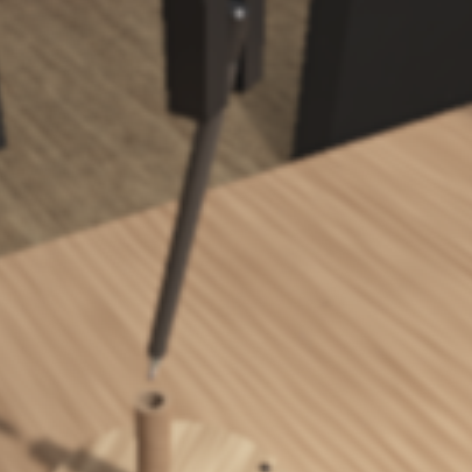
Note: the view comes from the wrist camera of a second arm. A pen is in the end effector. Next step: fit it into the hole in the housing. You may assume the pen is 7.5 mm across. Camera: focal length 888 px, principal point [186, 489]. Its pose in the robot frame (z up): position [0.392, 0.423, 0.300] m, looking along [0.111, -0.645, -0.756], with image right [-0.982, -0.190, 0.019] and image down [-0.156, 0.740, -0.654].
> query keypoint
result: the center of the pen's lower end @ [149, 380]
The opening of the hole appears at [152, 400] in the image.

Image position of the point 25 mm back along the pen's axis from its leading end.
[161, 331]
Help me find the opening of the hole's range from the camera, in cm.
34.1 cm
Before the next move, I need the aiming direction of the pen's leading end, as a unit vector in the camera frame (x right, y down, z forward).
[-0.19, 0.59, 0.78]
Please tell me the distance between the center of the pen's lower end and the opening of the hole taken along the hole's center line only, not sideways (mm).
10
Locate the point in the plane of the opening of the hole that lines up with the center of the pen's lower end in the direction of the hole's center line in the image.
[150, 399]
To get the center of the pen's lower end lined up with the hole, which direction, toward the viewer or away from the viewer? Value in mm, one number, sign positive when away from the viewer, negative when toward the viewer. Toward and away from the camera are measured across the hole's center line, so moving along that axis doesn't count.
0
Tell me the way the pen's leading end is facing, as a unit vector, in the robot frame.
[0.18, -0.03, -0.98]
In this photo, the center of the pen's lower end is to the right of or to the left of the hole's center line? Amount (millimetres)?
1 mm left
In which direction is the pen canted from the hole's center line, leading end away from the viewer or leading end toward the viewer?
away
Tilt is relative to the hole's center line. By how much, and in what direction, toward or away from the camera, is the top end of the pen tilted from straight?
4° toward the camera
